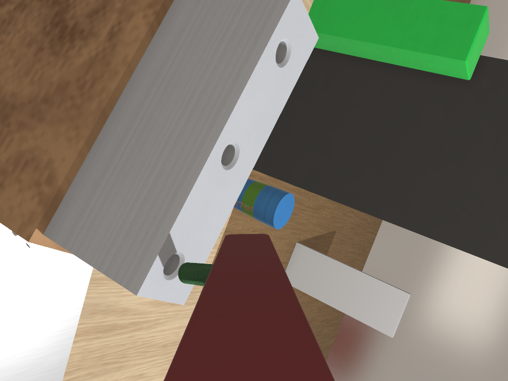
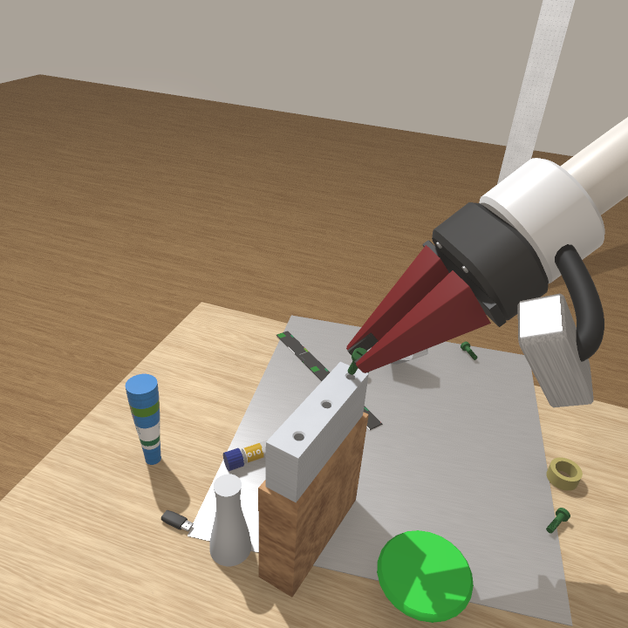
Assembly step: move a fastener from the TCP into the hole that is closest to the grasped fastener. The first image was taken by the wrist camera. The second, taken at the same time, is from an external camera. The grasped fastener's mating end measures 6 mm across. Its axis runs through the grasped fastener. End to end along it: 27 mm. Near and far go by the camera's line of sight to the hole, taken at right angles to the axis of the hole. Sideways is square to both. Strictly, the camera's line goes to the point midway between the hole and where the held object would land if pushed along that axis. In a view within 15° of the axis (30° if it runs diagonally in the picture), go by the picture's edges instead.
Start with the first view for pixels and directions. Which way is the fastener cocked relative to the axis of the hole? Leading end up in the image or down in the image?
Down
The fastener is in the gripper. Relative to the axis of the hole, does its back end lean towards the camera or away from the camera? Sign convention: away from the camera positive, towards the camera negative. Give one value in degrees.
-22
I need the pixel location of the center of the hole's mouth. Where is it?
(174, 266)
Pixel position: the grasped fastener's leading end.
(186, 272)
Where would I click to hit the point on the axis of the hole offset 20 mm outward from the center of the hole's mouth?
(228, 297)
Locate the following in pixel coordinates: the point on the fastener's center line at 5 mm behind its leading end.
(197, 274)
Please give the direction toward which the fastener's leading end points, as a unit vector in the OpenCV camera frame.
[-0.72, 0.06, 0.69]
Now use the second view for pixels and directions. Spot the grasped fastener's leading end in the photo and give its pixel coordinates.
(351, 371)
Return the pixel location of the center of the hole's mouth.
(351, 376)
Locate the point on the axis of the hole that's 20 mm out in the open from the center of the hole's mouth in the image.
(353, 354)
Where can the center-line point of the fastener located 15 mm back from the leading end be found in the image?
(356, 362)
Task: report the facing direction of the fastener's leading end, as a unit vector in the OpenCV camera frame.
[-0.20, 0.49, 0.85]
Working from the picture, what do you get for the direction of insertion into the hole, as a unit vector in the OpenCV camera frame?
[-0.06, 0.82, 0.56]
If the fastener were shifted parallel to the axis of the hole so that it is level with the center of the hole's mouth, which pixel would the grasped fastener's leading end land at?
(350, 376)
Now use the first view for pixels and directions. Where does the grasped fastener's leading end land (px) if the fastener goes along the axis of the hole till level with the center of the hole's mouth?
(174, 266)
